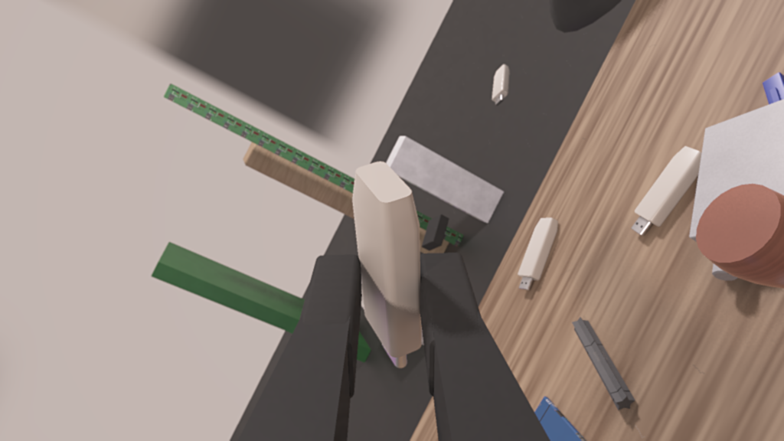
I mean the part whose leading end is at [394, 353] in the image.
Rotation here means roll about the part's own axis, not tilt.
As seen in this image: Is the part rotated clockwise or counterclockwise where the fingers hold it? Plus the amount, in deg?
counterclockwise, 25.4°
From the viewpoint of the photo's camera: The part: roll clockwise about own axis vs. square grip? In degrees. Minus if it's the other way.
-25.4
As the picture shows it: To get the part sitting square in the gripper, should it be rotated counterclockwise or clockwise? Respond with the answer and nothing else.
clockwise
